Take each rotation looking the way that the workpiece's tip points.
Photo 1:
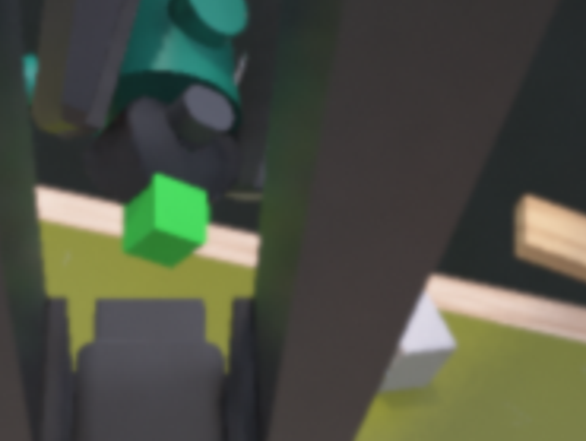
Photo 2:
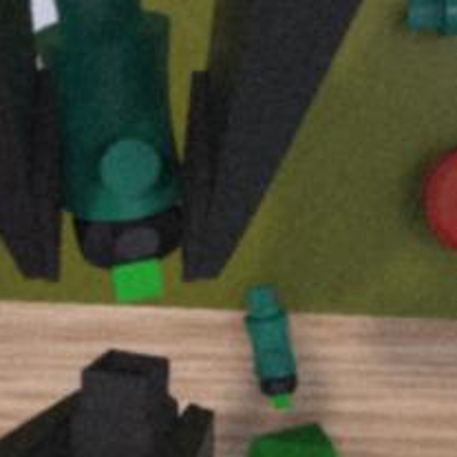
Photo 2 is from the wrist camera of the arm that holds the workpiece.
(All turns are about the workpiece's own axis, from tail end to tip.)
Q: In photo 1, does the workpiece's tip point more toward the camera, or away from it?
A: toward
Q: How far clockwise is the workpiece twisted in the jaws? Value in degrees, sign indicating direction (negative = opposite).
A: -10.4
